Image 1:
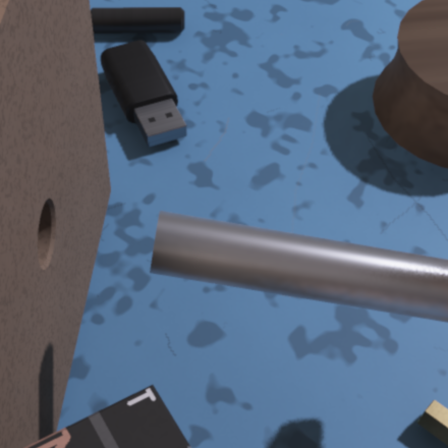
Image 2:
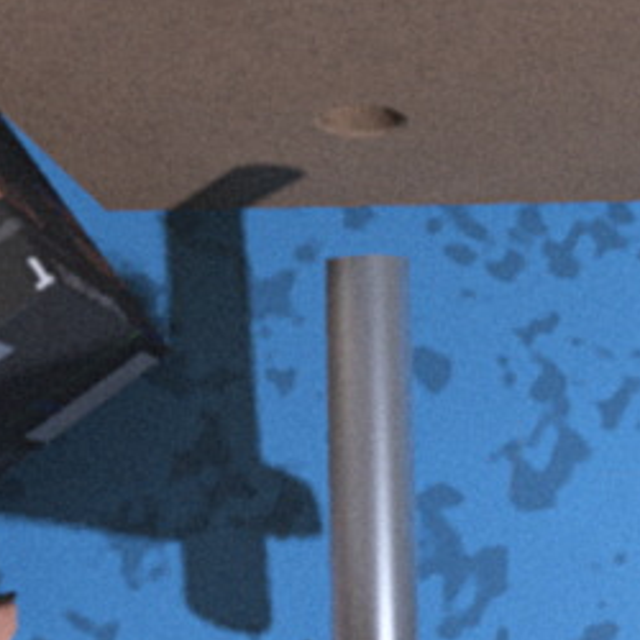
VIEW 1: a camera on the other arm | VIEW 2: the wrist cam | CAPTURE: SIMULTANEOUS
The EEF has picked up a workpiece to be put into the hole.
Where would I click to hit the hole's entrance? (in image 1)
(47, 234)

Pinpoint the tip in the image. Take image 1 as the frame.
(154, 241)

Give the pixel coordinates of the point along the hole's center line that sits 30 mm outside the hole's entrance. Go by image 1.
(200, 249)

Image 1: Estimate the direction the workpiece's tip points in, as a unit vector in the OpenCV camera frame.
[-0.99, -0.16, -0.05]

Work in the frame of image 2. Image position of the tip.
(367, 259)

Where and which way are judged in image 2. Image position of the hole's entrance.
(361, 121)

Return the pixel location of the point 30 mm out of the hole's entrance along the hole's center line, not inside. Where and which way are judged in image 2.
(362, 321)

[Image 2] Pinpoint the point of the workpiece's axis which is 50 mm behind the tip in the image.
(374, 617)

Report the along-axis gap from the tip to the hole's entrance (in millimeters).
21.0 mm

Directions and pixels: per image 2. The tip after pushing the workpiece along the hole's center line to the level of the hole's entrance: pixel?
(365, 121)

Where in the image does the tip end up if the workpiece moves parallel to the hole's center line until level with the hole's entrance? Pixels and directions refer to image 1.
(47, 231)

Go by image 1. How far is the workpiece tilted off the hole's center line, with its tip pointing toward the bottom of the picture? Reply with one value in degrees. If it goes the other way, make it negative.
-3.8

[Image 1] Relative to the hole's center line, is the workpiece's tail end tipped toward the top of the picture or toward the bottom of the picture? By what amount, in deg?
Down, 3.8°

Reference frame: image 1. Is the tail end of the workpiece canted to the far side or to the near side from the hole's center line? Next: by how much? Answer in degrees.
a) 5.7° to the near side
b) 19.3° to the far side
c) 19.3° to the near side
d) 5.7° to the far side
d

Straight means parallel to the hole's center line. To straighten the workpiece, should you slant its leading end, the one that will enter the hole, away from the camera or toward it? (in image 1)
away

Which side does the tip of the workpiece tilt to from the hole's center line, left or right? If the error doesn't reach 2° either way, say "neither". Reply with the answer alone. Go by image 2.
neither
